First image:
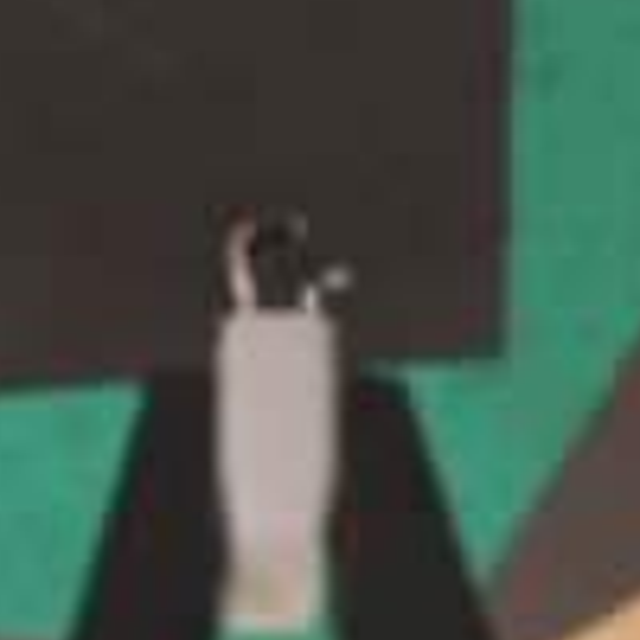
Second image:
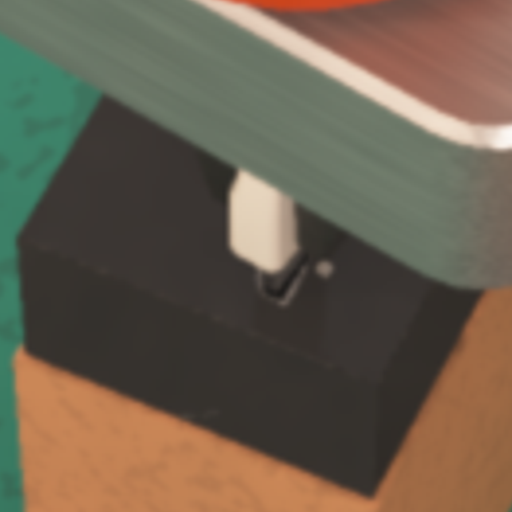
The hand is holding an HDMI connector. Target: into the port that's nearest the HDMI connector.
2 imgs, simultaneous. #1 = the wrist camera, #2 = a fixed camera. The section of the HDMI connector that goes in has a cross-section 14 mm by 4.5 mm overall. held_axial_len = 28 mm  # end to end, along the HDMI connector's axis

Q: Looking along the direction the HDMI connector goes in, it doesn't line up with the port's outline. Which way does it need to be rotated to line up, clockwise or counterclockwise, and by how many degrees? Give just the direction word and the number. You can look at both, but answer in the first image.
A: counterclockwise 8
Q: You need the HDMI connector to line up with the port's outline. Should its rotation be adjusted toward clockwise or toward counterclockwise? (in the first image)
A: It should be adjusted toward counterclockwise.
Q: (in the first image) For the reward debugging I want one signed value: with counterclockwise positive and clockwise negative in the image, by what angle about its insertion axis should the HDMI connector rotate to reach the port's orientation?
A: 8°
